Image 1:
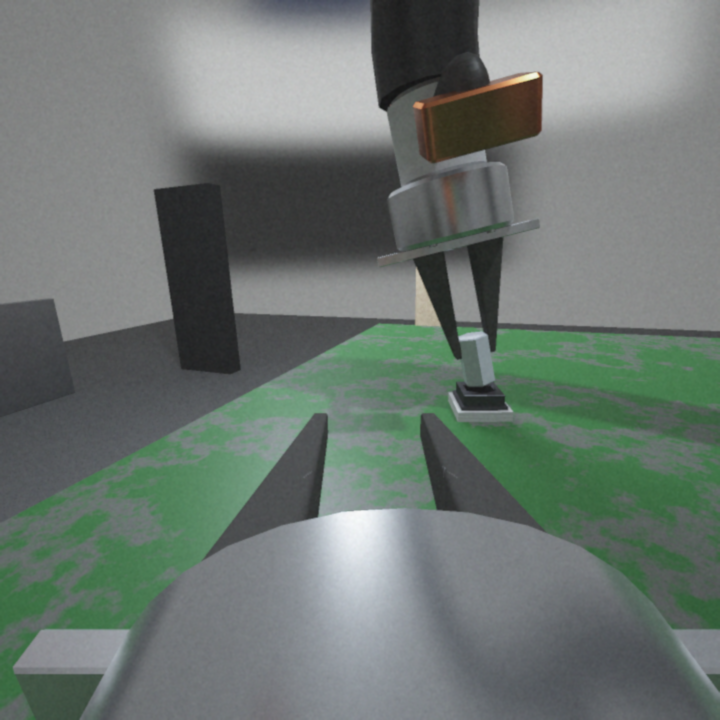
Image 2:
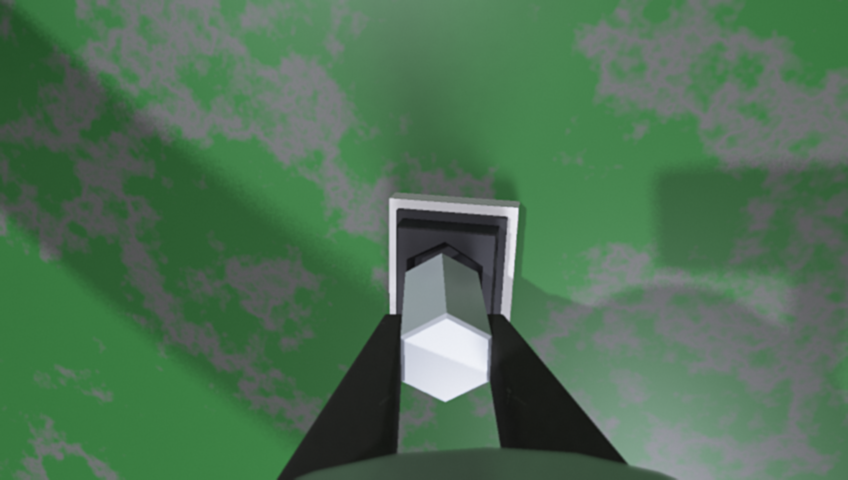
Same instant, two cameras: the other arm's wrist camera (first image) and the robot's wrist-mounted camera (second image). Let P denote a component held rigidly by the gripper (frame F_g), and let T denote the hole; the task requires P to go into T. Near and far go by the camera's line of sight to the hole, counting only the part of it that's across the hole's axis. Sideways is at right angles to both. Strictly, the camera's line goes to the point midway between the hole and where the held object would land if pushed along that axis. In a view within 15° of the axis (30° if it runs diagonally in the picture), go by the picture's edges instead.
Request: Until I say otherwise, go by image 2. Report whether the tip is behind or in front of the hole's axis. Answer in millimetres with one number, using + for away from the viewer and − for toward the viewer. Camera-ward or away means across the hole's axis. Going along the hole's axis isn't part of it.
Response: 0.1

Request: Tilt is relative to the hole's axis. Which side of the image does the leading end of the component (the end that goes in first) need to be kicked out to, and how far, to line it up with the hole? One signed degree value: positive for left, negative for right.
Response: -12°

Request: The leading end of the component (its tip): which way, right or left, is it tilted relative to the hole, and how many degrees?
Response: Left, 12°
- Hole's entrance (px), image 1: (479, 387)
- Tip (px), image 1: (479, 381)
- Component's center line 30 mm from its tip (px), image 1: (472, 340)
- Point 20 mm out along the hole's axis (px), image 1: (480, 360)
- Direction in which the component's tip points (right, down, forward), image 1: [0.23, 0.94, 0.23]
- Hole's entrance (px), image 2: (443, 283)
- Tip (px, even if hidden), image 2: (441, 289)
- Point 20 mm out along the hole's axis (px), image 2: (429, 316)
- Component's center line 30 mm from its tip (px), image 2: (445, 351)
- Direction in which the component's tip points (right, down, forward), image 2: [0.00, -0.35, 0.94]
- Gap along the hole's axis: 4.3 mm
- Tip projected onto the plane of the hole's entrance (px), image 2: (444, 283)
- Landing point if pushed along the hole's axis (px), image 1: (479, 387)
